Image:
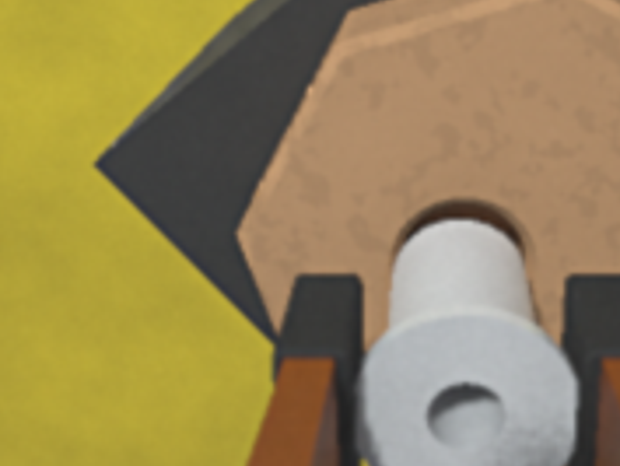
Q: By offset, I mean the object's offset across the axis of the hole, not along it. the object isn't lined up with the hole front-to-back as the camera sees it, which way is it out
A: forward, toward the camera
